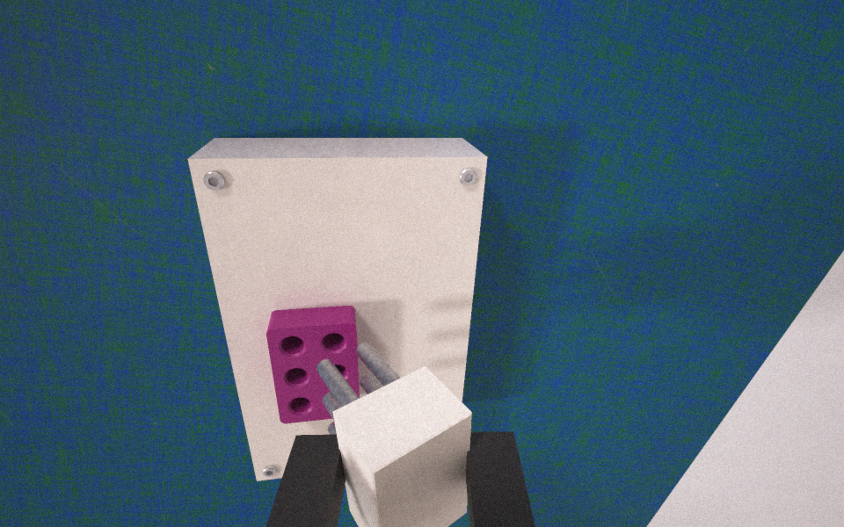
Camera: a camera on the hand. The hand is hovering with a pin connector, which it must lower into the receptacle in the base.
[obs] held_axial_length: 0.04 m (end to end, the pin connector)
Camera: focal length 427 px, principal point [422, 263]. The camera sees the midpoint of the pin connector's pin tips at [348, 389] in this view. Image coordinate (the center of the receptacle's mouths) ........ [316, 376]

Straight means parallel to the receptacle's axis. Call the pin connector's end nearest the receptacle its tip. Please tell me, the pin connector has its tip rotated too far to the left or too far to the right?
Too far to the left.
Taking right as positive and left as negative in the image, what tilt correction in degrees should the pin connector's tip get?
24°
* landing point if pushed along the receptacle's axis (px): [348, 368]
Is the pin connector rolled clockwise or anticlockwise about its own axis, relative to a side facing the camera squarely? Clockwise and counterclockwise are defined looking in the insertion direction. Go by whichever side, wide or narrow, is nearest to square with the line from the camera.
clockwise
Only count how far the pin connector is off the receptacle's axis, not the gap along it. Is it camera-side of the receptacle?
Yes.
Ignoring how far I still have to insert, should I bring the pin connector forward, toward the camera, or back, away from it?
I should bring it back.
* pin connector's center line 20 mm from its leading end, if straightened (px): [350, 444]
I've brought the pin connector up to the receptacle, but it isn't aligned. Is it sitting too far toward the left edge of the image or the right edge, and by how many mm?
The right edge, 9.6 mm
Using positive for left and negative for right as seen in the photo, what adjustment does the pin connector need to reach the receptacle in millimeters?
+9.6 mm
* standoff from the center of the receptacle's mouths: 9.1 mm
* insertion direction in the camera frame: [-0.17, -0.45, 0.87]
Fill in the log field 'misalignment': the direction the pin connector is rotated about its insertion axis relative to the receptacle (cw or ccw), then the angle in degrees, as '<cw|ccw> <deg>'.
ccw 4
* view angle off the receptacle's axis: 41 deg
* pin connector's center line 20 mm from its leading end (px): [382, 435]
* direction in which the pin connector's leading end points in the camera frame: [-0.57, -0.39, 0.73]
